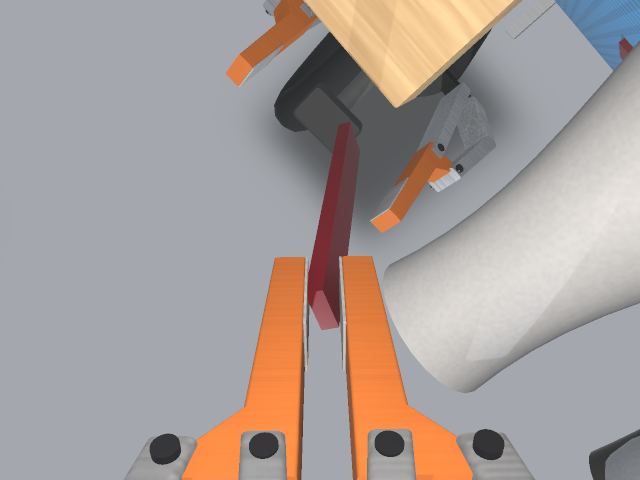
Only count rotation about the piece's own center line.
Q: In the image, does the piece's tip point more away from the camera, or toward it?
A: Away

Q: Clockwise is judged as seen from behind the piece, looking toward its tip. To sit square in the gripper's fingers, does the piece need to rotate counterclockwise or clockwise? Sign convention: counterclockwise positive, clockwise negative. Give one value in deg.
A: -18

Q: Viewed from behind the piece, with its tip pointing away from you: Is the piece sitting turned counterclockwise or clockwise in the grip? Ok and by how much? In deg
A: 18° counterclockwise

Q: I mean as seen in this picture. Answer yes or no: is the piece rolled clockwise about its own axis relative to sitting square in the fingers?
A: No
